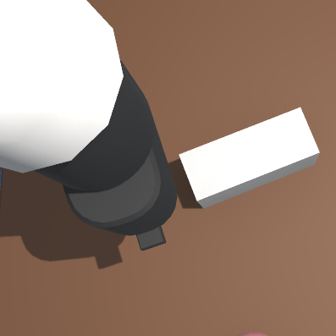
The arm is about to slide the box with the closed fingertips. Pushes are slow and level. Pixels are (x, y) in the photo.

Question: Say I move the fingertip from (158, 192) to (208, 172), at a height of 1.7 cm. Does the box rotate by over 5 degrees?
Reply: No
